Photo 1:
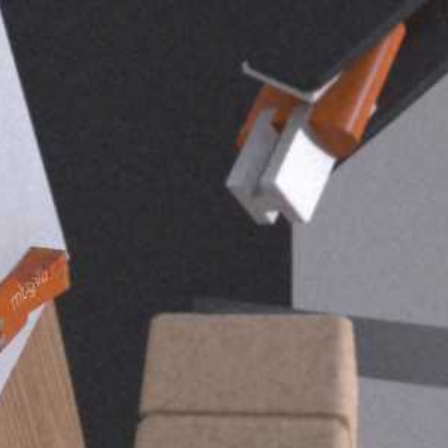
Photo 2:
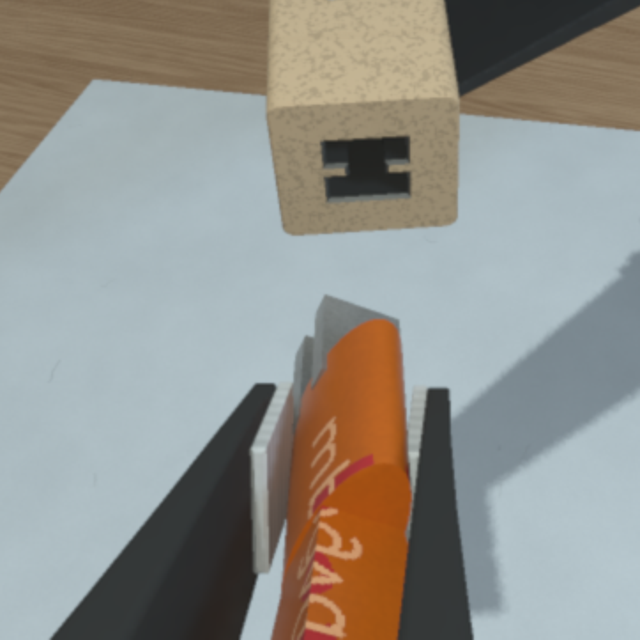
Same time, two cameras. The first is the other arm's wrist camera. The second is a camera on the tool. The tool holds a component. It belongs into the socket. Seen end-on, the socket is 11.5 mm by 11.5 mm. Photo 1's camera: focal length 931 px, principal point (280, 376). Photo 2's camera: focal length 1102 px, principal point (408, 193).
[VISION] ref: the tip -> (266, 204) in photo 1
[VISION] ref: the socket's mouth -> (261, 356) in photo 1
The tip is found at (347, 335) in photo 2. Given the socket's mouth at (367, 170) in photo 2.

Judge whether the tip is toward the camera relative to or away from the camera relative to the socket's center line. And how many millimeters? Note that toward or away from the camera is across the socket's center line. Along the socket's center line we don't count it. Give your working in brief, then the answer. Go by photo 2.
Photo 2: tip at (347, 335), socket at (367, 170)
Photo 1: tip at (266, 204), socket at (261, 356)
Let g be the gap along the axis, d the offset away from photo 2's camera, and s the offset to the right in photo 2
s ≈ -3.8 mm
In photo 2 it looks 20.7 mm out along the axis: 0.7 g + 0.72 d + 0.01 s = 20.7
In photo 1 it looks 23.9 mm out along the axis: 0.91 g - 0.07 d + 0.4 s = 23.9
Solving: g = 28.1 mm, d = 1.5 mm
So: away, 1.5 mm
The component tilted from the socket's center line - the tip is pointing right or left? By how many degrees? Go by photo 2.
right, 1 deg
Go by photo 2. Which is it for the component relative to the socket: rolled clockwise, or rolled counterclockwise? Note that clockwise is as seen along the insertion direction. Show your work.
Across its tip, its midline runs from (311, 323) to (381, 347)
Matched to the socket, that would run from (309, 337) to (384, 333)
So it's rolled about 26° clockwise
So: clockwise
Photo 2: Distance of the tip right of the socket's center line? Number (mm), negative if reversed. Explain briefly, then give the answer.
Tip at (347, 335), socket at (367, 170)
Gap along the axis ≈ 28.0 mm
Pushed straight in, it lands at (341, 180)
Its miss has a component of 26.3 px left
Scale that way ≈ 6.96 px/mm
Offset = 26.3 / 6.96 = 3.8 mm
So: -3.8
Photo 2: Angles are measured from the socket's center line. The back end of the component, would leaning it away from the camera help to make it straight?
Yes
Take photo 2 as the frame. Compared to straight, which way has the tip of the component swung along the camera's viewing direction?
Away from the camera
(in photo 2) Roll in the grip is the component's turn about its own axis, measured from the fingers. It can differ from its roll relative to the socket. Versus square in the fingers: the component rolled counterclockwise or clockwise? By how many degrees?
clockwise, 24 deg
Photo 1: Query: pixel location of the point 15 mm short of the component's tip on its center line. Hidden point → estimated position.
(299, 131)
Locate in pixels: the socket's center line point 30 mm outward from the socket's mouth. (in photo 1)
(274, 179)
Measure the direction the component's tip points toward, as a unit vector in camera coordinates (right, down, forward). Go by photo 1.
[-0.36, 0.86, -0.35]
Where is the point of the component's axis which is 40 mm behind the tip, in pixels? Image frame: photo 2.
(344, 581)
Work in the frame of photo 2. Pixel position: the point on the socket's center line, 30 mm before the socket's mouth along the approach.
(377, 338)
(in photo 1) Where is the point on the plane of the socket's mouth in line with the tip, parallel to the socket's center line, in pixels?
(253, 366)
